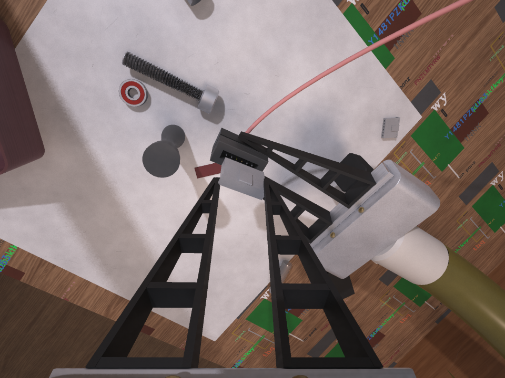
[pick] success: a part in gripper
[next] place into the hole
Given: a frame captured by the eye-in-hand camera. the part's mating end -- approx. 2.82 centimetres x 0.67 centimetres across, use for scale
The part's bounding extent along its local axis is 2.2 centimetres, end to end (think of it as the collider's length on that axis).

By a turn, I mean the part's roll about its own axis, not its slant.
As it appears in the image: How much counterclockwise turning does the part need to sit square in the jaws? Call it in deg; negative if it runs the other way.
+23
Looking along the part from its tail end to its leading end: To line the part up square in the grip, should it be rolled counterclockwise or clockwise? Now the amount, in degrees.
23 degrees counterclockwise
